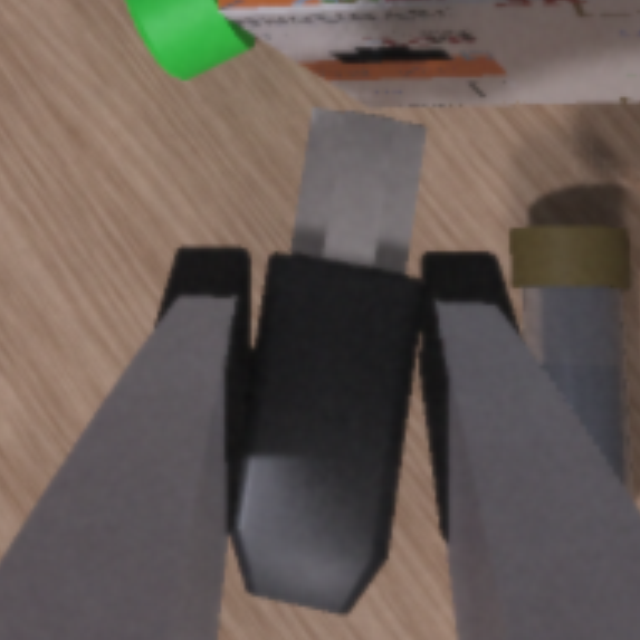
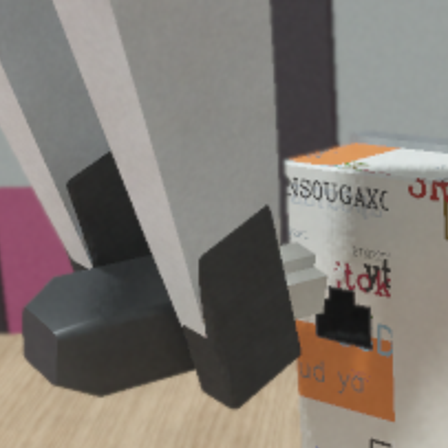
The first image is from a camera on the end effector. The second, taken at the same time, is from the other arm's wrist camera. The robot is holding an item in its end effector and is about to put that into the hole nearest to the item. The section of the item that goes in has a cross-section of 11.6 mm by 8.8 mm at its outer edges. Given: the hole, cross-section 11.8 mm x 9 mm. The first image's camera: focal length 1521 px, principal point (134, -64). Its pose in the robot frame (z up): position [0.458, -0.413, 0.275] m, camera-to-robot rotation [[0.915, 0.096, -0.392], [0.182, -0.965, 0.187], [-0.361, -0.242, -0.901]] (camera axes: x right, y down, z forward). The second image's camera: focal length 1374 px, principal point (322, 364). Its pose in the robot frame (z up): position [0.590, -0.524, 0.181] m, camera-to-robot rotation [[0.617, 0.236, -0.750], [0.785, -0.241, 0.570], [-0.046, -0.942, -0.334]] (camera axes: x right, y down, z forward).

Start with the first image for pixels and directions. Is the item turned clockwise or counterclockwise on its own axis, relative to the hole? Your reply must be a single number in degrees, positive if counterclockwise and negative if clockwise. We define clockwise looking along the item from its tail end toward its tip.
-14

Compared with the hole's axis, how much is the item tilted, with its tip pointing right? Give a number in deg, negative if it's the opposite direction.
9

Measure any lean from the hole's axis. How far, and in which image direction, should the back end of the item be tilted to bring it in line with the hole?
9° to the right

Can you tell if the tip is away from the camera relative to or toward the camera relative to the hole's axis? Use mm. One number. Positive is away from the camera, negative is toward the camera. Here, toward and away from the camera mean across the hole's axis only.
-9.2

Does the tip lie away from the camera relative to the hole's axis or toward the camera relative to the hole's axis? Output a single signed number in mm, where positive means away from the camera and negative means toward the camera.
-9.2

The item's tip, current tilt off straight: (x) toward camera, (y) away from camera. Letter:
x

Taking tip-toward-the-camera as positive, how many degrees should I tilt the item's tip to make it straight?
-2 degrees

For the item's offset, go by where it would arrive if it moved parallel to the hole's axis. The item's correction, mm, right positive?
2.5 mm

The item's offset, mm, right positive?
-2.5 mm
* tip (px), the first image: (369, 119)
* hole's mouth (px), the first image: (391, 56)
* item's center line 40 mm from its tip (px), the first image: (309, 520)
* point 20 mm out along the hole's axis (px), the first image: (394, 240)
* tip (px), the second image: (304, 278)
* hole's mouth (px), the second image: (343, 322)
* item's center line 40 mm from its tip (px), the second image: (83, 335)
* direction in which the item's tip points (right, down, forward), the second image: [0.78, -0.24, 0.58]
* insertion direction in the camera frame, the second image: [0.67, -0.28, 0.69]
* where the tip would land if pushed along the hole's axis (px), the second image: (338, 267)
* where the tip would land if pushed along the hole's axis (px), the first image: (368, 40)

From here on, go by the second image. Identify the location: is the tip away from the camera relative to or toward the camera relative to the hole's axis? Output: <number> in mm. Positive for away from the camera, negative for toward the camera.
-3.4

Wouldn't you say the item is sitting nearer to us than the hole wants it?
Yes

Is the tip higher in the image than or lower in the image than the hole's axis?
higher

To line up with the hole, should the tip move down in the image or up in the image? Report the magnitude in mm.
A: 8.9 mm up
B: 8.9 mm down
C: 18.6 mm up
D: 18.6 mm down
B
